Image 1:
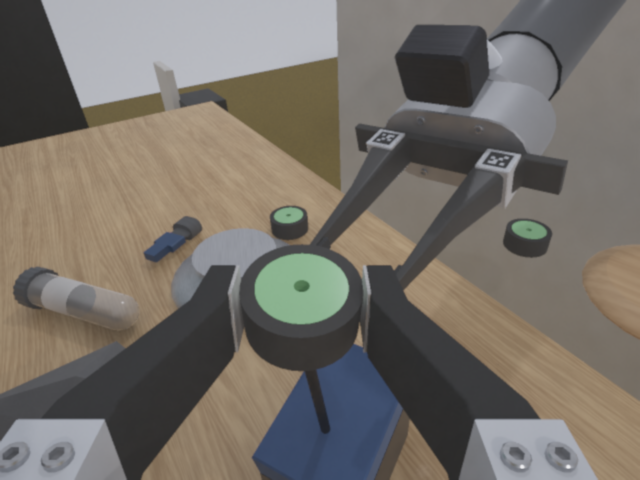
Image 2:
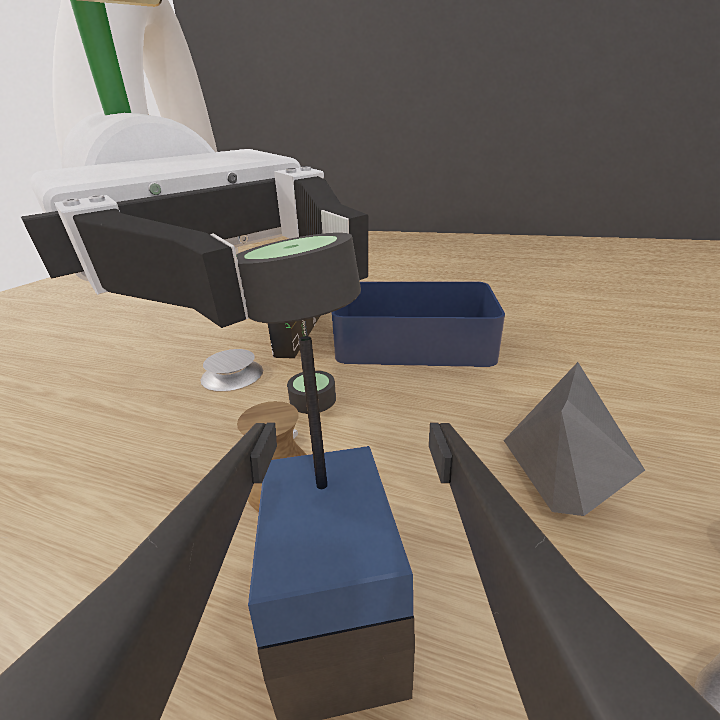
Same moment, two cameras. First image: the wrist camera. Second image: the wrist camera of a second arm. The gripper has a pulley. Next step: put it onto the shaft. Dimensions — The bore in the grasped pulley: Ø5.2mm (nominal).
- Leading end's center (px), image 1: [302, 321]
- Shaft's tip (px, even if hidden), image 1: [305, 352]
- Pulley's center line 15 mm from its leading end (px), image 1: [301, 293]
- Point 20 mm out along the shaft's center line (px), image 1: [297, 318]
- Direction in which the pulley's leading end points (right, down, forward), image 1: [-0.02, 0.75, 0.66]
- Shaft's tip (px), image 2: [304, 337]
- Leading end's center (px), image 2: [304, 301]
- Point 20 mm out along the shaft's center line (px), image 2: [298, 281]
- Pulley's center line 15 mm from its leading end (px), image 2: [293, 257]
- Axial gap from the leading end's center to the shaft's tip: 13.6 mm
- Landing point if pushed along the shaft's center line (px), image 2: [308, 339]
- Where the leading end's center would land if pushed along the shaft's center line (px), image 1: [307, 343]
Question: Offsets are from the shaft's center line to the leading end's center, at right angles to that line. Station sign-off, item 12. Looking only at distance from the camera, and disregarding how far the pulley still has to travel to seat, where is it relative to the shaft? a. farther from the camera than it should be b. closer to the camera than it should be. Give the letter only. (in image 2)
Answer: b
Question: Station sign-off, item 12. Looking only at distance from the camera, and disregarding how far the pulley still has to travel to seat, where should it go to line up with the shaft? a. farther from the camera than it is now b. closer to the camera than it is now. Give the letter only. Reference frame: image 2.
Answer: a
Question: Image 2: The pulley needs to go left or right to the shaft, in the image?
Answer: Left
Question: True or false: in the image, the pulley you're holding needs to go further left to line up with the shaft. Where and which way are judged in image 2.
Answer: True
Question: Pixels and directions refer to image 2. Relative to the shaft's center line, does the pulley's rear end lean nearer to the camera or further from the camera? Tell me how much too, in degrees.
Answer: Nearer, 5 deg
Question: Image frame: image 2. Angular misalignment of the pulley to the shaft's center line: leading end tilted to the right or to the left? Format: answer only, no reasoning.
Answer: Right
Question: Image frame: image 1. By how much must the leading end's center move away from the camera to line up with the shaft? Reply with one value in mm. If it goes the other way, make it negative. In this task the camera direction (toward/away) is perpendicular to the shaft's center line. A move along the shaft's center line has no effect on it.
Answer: -3.2
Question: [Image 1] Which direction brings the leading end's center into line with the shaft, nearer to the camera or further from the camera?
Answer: Nearer
